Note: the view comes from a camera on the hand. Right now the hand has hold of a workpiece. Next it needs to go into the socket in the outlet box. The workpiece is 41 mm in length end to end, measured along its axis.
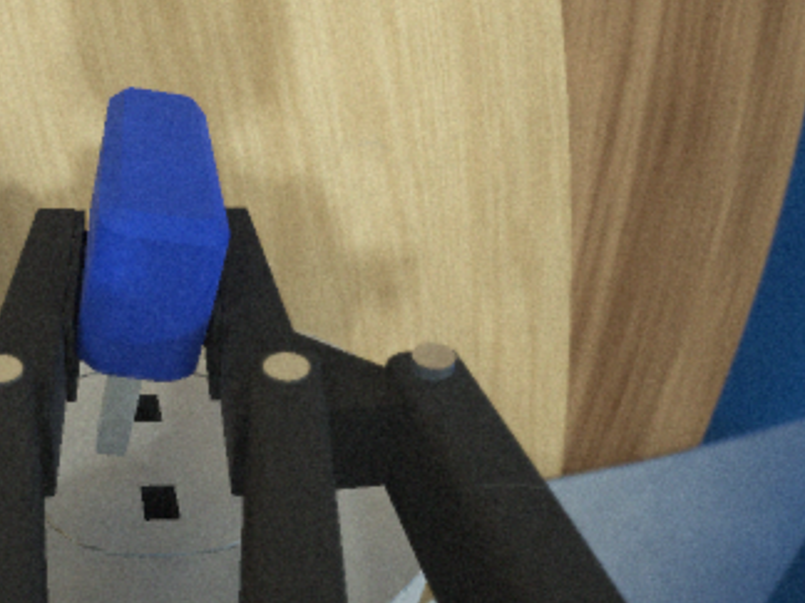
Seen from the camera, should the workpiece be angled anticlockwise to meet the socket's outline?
Yes
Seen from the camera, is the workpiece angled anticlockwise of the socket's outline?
No
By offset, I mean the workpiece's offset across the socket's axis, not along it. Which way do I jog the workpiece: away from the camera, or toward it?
toward
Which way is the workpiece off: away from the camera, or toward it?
away
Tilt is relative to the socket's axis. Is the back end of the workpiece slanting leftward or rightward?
It slants rightward.
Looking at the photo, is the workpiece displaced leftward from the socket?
Yes
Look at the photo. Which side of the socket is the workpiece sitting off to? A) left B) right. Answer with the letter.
A
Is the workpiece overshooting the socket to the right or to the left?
left
